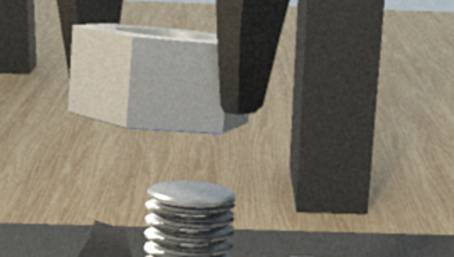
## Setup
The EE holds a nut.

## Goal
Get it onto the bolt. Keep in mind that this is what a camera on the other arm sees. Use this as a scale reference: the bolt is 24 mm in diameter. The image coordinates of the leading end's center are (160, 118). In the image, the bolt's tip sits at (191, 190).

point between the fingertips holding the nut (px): (161, 98)
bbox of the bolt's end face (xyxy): [150, 180, 232, 199]
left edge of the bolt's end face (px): (150, 187)
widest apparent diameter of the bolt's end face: 83 px
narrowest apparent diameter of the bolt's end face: 19 px
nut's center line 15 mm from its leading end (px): (165, 56)
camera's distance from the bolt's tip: 27.1 cm
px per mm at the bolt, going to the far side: 0.9
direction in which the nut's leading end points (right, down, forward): [-0.10, 0.97, 0.24]
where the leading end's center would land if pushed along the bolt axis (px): (156, 200)

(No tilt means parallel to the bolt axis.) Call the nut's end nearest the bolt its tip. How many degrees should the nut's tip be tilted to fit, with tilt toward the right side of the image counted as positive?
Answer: 2°

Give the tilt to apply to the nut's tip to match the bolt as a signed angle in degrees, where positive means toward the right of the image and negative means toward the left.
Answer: +2°

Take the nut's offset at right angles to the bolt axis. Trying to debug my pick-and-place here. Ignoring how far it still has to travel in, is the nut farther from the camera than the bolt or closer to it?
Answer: Closer

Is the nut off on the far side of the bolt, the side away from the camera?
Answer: No

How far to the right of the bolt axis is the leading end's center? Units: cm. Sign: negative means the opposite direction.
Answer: -0.9

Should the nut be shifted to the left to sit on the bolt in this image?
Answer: No

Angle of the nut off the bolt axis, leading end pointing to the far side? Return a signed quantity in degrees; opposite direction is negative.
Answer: -1
